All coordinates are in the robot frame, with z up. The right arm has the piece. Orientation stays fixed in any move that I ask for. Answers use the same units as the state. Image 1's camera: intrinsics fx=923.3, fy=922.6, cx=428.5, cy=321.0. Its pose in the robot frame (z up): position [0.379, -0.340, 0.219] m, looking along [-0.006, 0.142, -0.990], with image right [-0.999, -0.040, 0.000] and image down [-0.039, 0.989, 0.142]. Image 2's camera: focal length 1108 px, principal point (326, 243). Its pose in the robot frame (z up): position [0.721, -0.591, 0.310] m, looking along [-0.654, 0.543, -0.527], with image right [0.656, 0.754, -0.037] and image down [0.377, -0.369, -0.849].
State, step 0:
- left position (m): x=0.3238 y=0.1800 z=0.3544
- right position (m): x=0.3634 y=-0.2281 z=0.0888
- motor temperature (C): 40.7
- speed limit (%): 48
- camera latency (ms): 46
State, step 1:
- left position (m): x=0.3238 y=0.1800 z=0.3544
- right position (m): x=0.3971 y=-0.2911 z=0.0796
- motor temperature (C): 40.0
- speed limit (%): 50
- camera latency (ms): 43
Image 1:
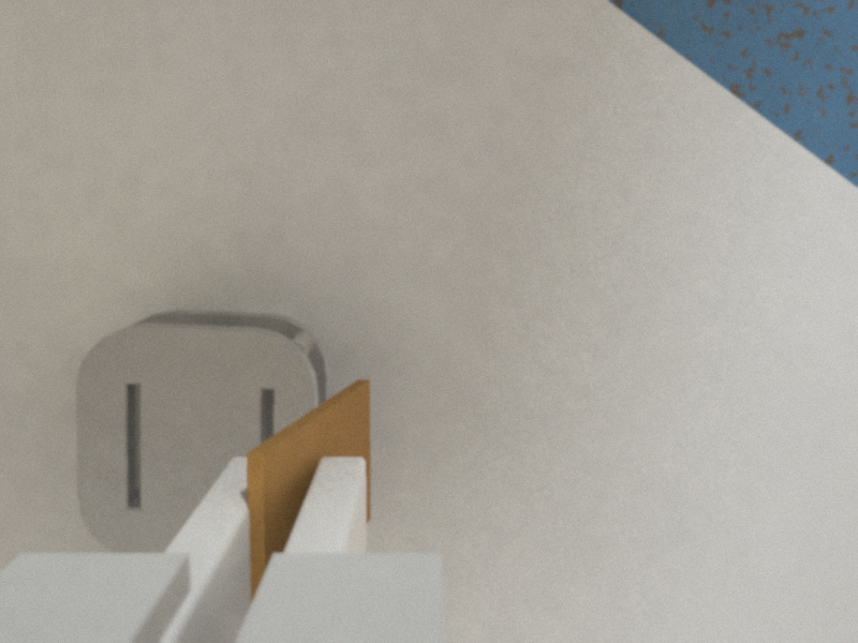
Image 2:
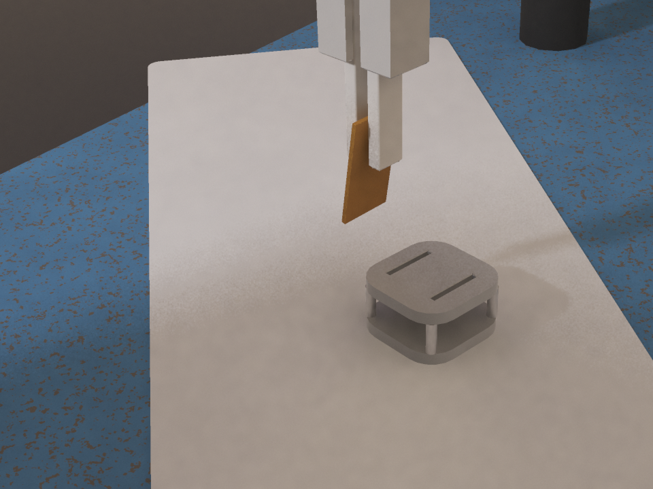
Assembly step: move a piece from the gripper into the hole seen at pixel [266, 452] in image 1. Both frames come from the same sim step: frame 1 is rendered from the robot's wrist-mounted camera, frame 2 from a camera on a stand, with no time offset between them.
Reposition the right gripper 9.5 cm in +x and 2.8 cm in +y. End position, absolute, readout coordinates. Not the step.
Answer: x=0.4921 y=-0.2631 z=0.0796
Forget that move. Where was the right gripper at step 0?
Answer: x=0.3634 y=-0.2281 z=0.0888
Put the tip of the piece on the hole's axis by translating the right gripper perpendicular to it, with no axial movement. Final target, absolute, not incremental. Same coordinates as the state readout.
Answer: x=0.4193 y=-0.2835 z=0.0796
